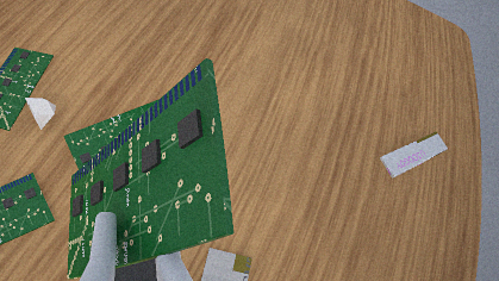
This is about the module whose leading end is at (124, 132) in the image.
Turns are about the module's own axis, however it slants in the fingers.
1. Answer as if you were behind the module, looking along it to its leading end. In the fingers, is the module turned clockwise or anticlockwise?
clockwise
